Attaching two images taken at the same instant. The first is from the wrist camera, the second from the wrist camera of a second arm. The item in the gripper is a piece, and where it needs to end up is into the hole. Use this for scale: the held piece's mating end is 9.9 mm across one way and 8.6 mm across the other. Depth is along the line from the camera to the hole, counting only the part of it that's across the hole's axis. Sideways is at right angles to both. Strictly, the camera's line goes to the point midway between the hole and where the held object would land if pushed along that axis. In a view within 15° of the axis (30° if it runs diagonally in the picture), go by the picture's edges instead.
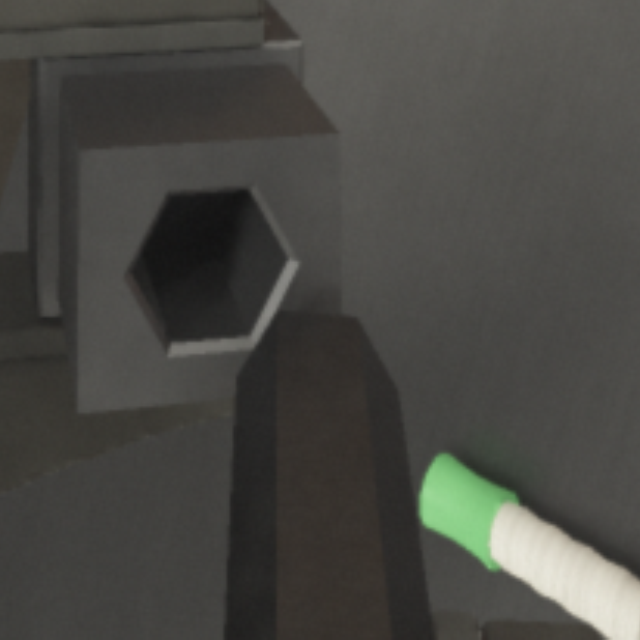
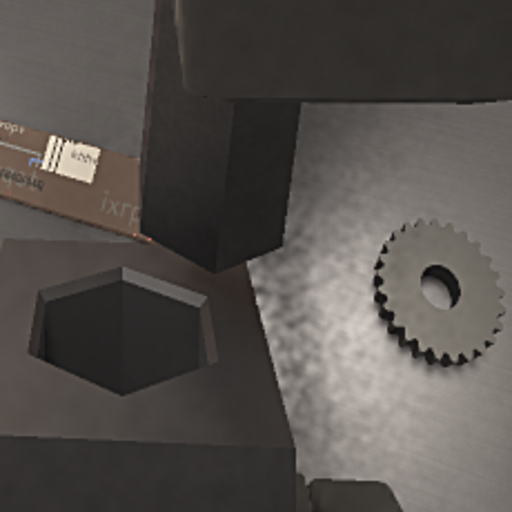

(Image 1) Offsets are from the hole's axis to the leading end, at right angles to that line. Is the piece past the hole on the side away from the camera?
Yes

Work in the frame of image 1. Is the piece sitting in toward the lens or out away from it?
out

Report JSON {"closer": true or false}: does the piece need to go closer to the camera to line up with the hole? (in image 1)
{"closer": true}

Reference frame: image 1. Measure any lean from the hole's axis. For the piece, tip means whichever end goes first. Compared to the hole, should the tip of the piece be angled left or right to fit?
Left.

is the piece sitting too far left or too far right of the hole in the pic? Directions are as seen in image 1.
too far right

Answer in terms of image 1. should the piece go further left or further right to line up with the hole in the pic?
further left

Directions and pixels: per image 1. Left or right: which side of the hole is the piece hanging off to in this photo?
right
